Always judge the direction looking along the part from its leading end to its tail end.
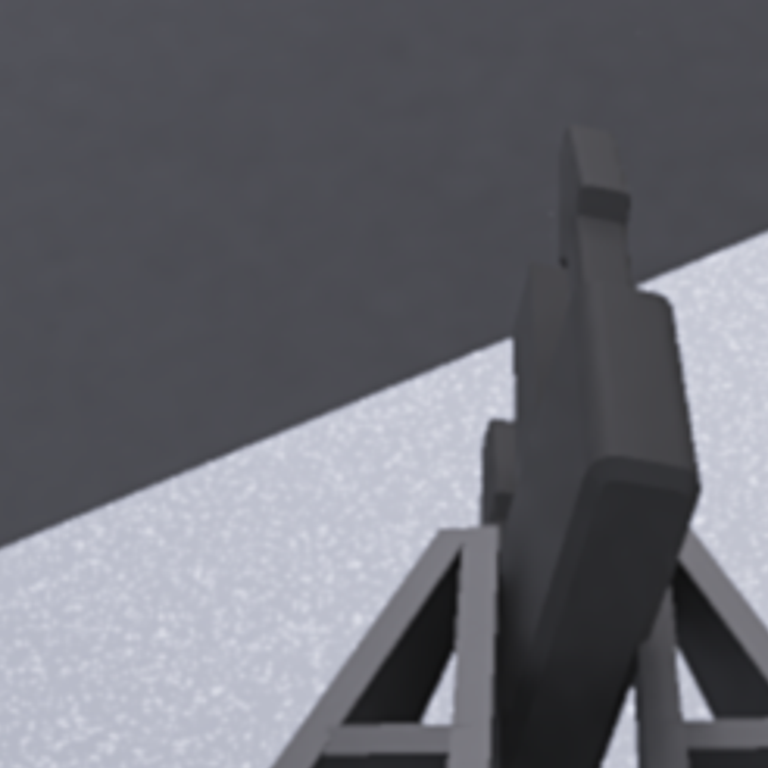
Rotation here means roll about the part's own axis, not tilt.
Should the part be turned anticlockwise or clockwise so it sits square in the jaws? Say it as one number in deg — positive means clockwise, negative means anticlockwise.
14.8
